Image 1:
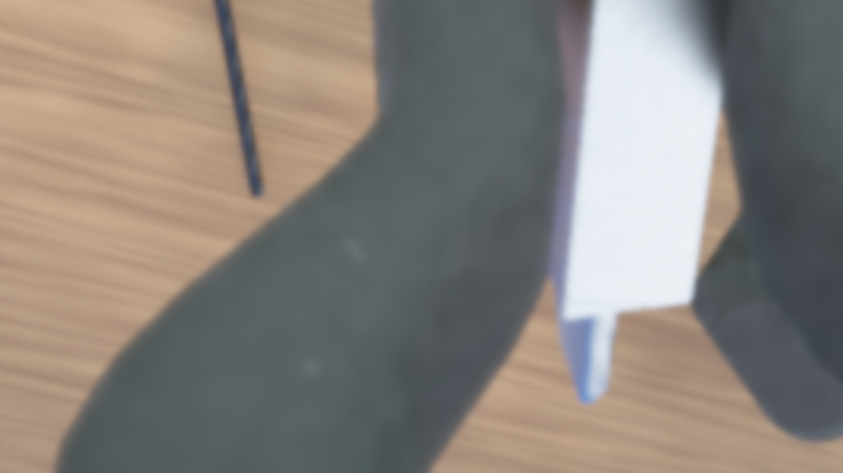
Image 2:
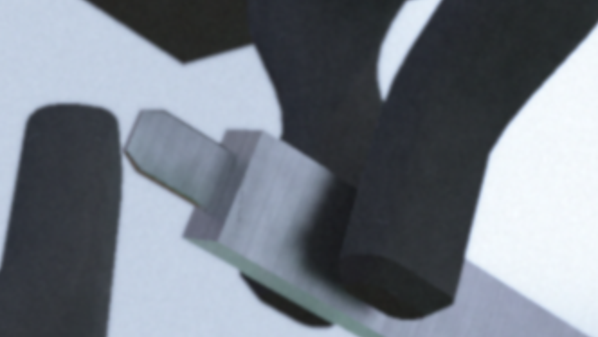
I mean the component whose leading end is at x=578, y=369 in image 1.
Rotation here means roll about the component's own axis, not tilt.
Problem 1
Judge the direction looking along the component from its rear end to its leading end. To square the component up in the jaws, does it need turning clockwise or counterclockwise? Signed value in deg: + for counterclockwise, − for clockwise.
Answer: -10

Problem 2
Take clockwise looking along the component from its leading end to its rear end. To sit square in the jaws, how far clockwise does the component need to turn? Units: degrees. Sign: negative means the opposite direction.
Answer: -10

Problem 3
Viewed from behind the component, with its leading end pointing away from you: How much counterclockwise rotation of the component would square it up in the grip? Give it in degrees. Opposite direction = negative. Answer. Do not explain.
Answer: -10

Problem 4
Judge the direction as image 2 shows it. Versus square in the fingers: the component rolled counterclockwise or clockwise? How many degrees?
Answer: clockwise, 10°
